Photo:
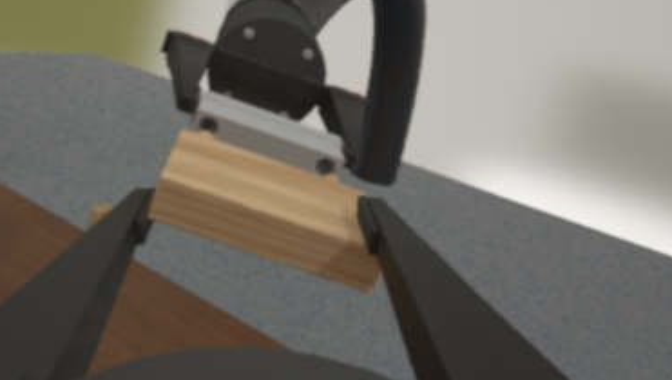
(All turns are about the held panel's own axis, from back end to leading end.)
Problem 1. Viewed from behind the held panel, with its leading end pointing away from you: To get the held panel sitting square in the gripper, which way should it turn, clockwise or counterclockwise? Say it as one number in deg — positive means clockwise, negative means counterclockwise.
-18
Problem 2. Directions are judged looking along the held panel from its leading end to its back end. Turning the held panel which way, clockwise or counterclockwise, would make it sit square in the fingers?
clockwise
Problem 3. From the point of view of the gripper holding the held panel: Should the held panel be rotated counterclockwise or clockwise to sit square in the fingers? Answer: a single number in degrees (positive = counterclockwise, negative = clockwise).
+18
